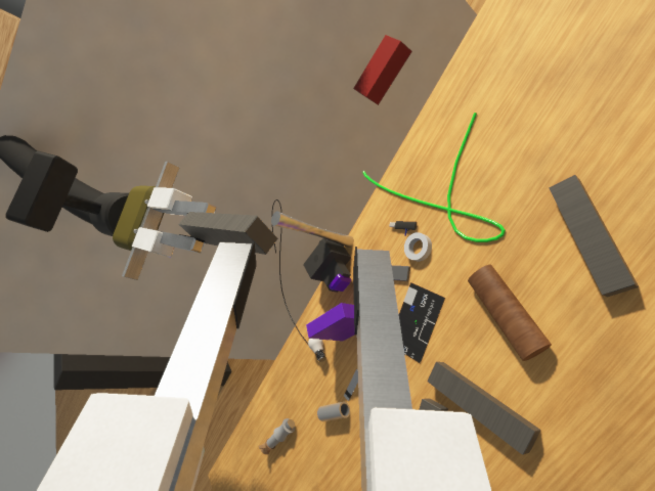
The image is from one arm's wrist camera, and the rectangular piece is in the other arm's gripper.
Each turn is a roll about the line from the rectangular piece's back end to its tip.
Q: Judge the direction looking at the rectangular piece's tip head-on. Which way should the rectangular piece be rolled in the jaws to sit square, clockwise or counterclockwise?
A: Counterclockwise
